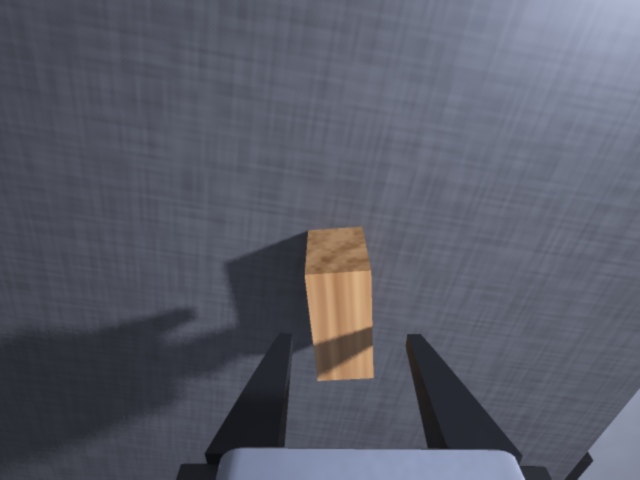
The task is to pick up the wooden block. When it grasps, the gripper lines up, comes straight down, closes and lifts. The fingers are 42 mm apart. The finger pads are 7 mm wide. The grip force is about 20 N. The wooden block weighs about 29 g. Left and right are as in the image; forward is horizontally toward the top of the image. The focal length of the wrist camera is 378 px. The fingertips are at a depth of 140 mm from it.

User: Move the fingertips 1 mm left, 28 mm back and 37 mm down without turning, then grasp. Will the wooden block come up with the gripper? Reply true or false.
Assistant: true
